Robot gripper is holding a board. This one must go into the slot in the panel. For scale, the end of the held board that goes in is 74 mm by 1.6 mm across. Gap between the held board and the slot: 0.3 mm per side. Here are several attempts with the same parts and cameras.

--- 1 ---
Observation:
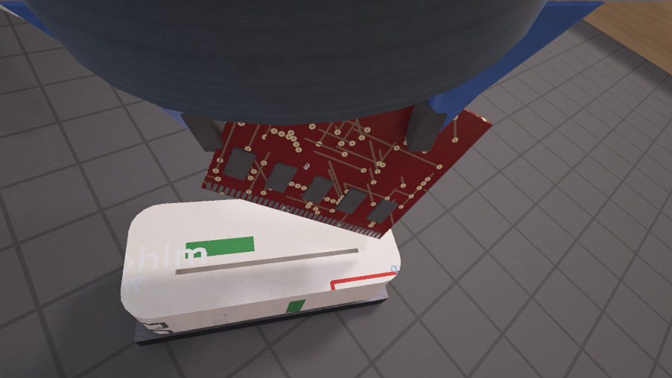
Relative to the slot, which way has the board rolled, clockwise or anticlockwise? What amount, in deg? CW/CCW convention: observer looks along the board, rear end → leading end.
11° clockwise

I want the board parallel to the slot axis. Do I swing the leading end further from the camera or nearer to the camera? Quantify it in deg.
16° further

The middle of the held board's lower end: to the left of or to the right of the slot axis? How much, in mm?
5.9 mm right

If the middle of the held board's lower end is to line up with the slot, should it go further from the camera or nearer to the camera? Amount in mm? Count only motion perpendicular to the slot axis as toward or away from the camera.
11.2 mm nearer

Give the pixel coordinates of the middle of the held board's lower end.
(300, 215)

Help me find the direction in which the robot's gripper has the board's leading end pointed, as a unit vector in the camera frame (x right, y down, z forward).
[-0.49, 0.67, 0.56]

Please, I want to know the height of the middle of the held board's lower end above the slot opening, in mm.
21.1

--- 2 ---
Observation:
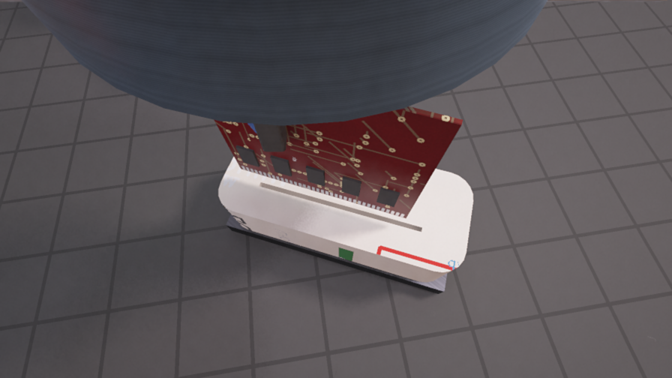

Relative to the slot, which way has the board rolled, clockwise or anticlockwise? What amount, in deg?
1° clockwise

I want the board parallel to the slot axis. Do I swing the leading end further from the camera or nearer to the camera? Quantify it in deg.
1° further

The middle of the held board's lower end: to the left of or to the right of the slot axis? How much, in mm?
7.0 mm left

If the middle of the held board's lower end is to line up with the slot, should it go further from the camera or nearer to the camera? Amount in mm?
4.2 mm nearer

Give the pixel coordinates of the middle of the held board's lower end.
(321, 191)

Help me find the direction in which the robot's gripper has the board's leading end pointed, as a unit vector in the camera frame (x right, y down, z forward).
[0.00, 0.43, 0.90]

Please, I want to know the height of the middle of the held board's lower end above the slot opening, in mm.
7.5

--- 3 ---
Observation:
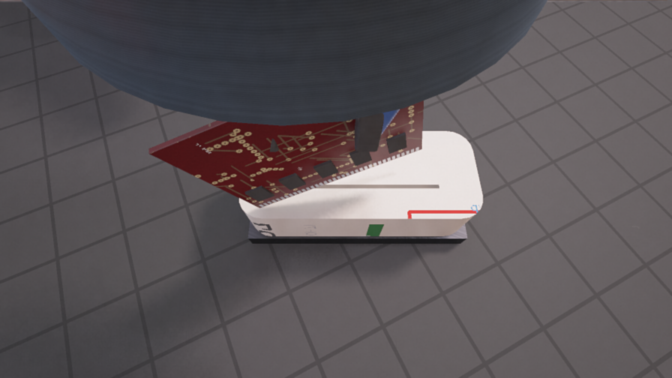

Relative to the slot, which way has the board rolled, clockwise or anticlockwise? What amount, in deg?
15° anticlockwise

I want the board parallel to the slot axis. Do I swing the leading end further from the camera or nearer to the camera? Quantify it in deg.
10° nearer

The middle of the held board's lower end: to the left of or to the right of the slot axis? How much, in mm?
9.7 mm left

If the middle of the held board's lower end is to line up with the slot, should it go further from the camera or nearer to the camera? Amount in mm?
2.7 mm further

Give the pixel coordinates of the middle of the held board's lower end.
(337, 178)

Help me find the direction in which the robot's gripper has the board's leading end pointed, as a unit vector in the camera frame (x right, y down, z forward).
[0.24, 0.28, 0.93]

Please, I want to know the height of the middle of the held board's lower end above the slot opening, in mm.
11.5

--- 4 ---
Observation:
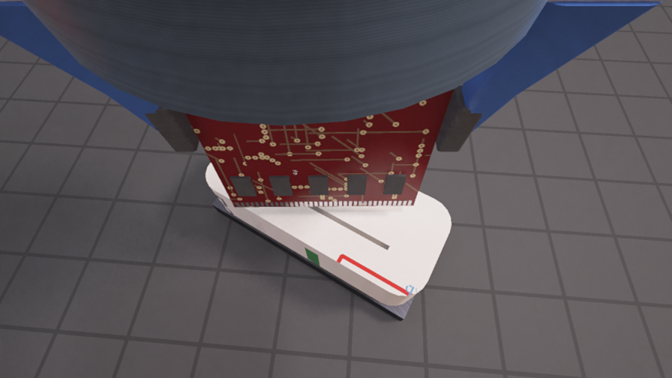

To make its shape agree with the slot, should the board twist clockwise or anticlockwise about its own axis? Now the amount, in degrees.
31° clockwise

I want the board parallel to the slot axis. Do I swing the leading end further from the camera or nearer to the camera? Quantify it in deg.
7° further

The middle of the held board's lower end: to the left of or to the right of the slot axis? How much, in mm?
4.7 mm right

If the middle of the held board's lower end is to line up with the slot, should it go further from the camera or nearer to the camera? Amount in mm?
3.8 mm further

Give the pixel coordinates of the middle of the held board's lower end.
(323, 205)

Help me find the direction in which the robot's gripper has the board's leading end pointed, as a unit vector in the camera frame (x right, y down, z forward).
[0.02, 0.58, 0.82]

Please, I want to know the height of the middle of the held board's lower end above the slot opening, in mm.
8.7

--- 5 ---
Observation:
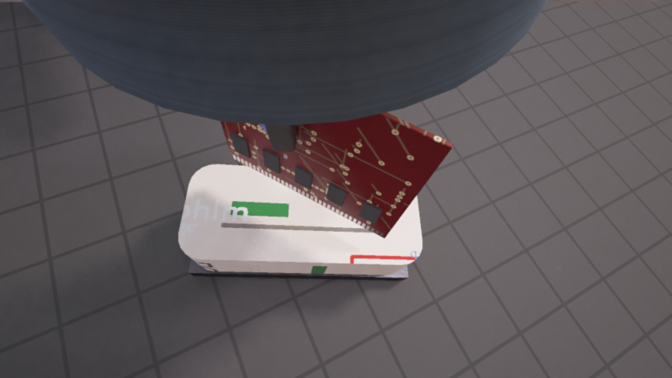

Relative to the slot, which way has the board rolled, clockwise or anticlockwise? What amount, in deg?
28° clockwise

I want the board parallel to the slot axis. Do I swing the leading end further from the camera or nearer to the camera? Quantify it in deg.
3° further

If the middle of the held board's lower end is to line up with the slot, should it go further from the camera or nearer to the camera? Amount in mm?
8.3 mm nearer

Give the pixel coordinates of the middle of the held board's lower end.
(306, 195)

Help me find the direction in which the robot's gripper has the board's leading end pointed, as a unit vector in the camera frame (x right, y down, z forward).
[-0.11, 0.47, 0.87]

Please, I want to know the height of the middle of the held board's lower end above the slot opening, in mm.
18.9
